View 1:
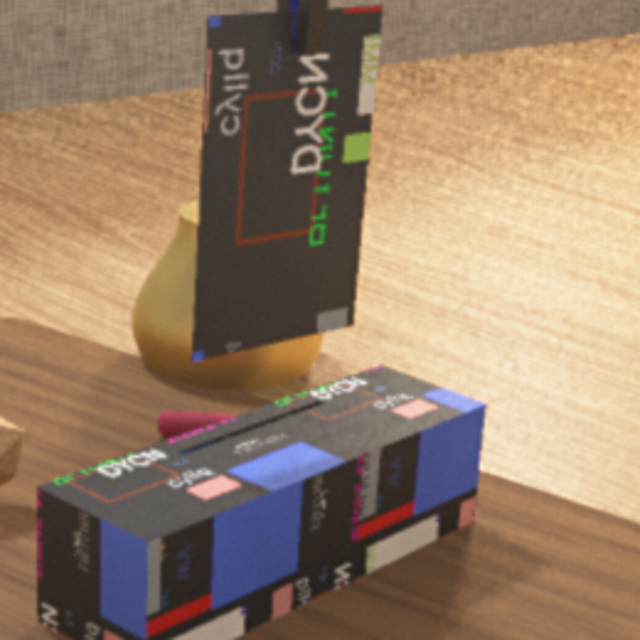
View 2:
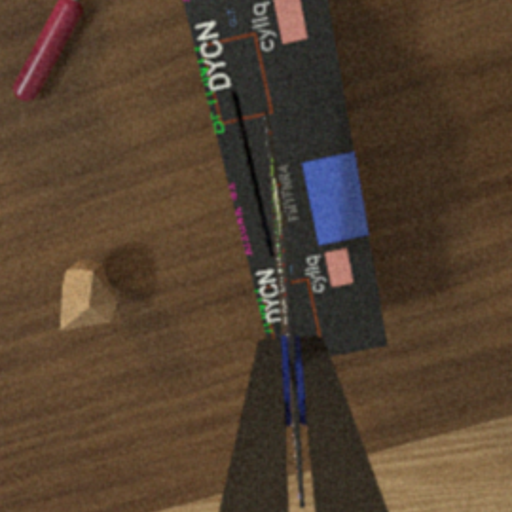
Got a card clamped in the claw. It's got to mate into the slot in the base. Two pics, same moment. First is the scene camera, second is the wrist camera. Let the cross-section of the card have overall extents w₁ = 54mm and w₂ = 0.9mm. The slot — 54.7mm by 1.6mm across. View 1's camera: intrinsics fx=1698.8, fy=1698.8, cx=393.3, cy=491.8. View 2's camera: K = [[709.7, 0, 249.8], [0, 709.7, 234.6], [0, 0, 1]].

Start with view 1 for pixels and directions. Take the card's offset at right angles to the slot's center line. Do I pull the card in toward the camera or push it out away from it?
Push it out away from the camera, 3.1 mm.
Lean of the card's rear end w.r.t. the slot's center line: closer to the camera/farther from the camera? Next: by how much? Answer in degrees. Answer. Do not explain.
closer, 1°
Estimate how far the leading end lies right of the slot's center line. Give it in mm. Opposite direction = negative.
+4.3
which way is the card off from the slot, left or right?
right
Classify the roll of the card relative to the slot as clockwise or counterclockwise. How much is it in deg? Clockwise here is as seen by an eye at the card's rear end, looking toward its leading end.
clockwise, 8°
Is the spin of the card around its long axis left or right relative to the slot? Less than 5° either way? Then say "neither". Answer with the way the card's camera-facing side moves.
left
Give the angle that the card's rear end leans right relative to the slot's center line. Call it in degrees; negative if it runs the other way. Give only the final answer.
+1
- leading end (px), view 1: [275, 343]
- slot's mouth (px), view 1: [254, 426]
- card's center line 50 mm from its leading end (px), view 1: [288, 156]
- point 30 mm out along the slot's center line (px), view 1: [260, 321]
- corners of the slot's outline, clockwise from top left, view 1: [181, 451], [318, 401], [322, 403], [186, 453]
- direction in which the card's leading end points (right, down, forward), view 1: [-0.10, 0.90, 0.43]
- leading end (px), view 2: [272, 201]
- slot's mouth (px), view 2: [254, 178]
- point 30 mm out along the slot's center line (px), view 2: [254, 213]
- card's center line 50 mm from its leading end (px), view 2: [282, 282]
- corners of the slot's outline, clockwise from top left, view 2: [232, 95], [237, 93], [274, 254], [269, 255]
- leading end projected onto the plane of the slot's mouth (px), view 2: [270, 173]
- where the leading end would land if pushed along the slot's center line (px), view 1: [270, 431]
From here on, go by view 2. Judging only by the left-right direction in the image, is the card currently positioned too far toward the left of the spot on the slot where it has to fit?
No
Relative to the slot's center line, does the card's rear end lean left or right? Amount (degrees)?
right, 1°
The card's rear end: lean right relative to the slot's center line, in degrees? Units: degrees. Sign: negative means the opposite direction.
+1
